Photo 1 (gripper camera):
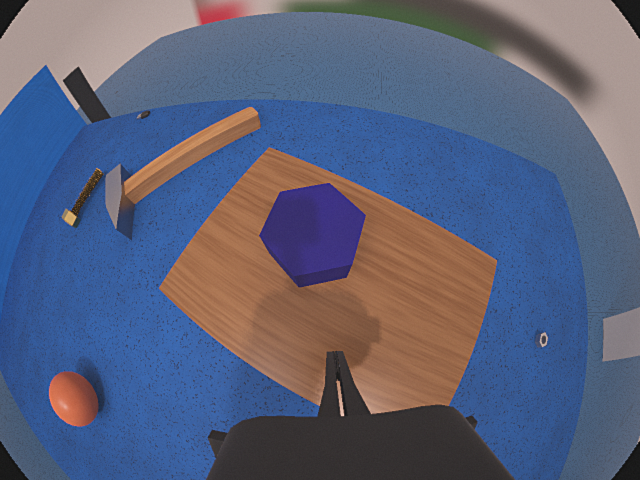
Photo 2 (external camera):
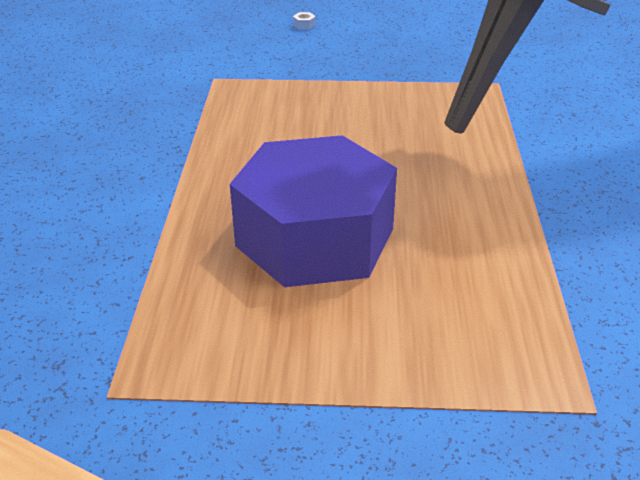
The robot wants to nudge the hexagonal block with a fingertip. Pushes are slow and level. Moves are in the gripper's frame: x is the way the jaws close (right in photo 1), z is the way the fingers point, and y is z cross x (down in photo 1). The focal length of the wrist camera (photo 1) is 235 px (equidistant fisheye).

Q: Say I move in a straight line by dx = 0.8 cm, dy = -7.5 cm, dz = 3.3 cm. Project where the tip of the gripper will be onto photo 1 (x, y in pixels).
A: (342, 248)

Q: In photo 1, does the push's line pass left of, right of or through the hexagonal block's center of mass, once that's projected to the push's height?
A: Right of it

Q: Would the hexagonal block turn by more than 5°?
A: Yes.
